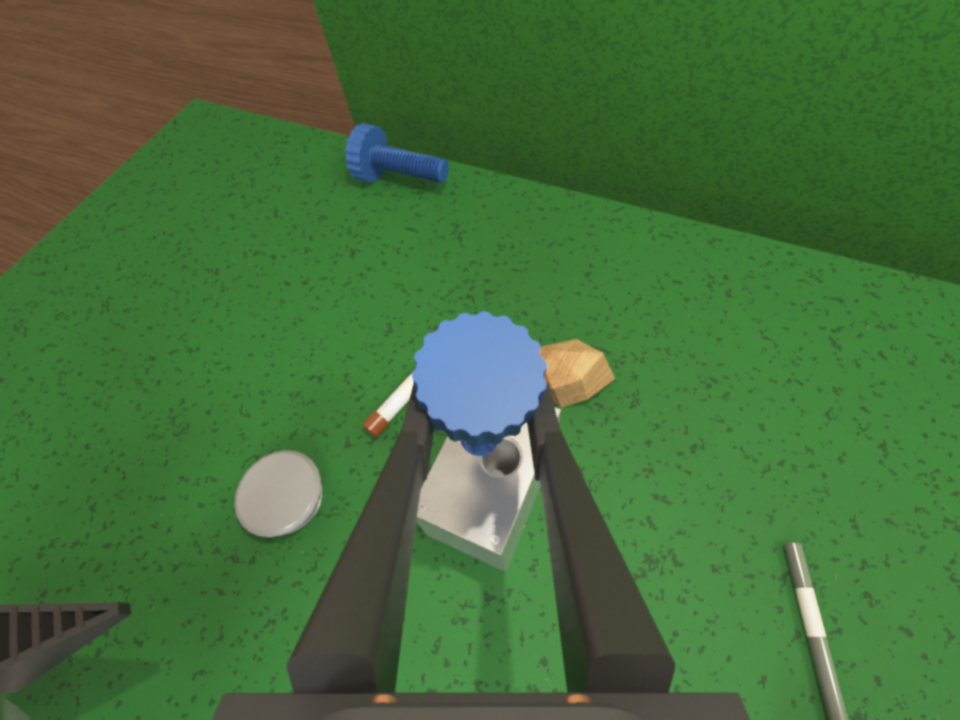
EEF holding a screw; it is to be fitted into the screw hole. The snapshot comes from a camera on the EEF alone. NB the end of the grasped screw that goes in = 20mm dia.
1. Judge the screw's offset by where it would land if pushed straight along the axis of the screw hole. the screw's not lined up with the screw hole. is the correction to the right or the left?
to the right
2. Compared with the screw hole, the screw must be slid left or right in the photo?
Right
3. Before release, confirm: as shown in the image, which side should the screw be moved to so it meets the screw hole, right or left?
Right
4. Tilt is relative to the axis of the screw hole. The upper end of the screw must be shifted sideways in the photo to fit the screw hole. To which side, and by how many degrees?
Left, 4°
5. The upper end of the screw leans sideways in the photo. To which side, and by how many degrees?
Right, 4°
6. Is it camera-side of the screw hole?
No.
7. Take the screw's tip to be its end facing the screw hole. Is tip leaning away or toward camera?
away
